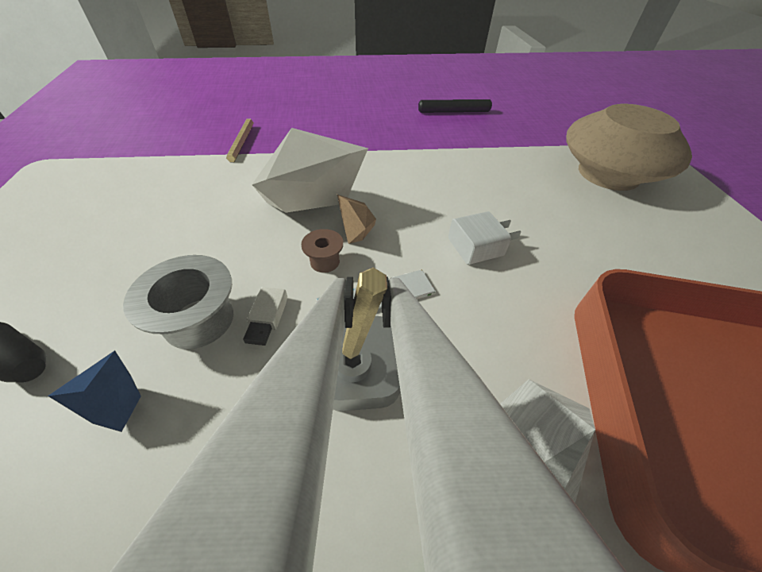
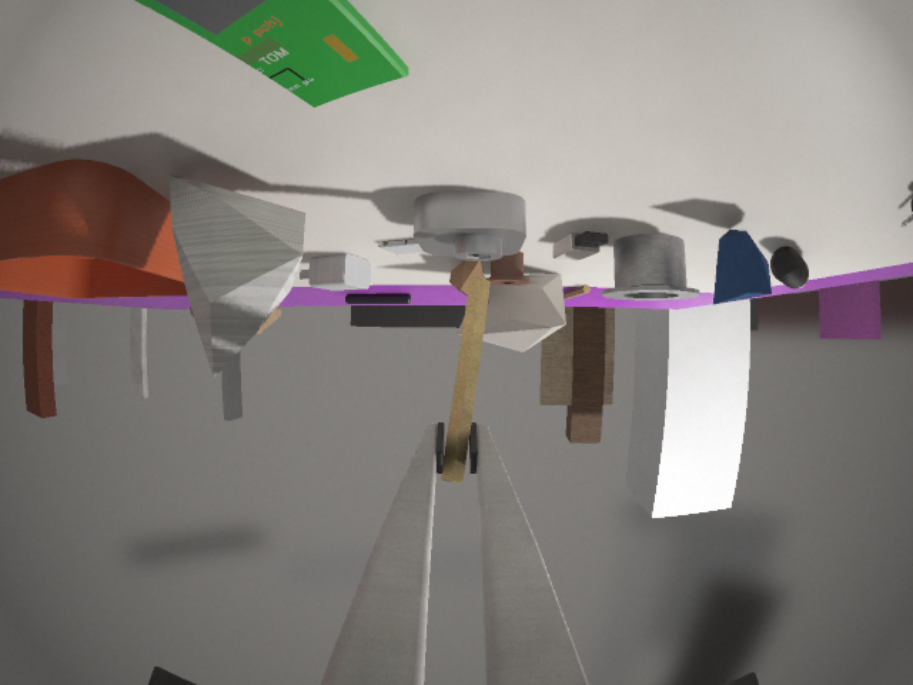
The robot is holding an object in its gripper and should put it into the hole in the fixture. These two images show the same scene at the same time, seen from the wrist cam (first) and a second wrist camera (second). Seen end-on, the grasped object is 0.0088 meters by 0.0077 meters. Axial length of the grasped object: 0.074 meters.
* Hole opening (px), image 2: (478,256)
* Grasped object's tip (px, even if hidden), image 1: (350,349)
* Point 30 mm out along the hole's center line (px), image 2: (477,335)
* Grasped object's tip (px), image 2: (480,280)
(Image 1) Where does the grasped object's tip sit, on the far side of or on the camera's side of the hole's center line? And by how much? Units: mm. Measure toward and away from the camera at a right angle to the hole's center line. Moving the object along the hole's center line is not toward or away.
0 mm
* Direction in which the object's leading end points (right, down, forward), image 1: [-0.16, 0.43, 0.89]
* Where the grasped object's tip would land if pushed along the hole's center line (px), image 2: (480,256)
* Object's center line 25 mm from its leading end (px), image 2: (471,344)
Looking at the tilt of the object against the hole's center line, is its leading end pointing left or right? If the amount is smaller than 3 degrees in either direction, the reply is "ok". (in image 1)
Left
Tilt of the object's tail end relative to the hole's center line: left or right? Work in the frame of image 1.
Right
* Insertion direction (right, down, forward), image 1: [-0.03, 0.65, 0.76]
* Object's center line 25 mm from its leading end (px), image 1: (356,333)
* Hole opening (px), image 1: (352,359)
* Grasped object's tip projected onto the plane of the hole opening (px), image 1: (351,359)
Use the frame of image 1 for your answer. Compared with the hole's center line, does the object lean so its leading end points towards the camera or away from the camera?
Away
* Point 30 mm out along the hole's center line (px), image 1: (350,324)
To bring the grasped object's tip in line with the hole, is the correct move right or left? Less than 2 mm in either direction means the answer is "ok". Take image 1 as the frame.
ok
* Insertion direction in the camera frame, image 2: [0.01, -1.00, 0.00]
